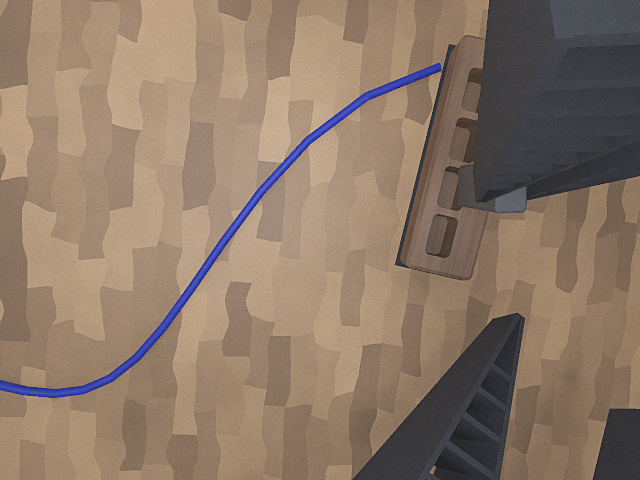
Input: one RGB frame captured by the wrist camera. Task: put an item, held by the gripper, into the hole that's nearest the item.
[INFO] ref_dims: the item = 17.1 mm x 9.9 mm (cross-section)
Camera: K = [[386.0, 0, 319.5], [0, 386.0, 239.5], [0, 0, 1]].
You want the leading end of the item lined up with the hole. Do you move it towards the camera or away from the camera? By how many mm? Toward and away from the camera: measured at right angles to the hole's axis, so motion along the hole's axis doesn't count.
towards, 4.2 mm
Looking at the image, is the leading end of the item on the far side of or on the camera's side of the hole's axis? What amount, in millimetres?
far side, 4.2 mm
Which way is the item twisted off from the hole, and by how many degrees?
Counterclockwise, 14.7°
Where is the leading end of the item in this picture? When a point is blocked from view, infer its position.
(469, 185)
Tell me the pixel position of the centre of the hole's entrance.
(453, 188)
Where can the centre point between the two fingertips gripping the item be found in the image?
(498, 186)
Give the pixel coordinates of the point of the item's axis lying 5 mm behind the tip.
(473, 185)
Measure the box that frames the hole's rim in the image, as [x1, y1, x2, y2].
[435, 164, 471, 212]
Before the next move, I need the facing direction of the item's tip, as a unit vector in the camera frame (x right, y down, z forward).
[0.04, -0.14, 0.99]
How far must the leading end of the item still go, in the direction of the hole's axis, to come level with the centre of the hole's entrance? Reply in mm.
8.4 mm
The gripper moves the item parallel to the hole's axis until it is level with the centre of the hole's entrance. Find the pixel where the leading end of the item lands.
(462, 187)
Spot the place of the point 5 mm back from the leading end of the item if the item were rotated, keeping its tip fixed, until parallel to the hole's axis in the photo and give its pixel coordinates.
(474, 185)
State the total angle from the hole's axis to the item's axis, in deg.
4.4 deg
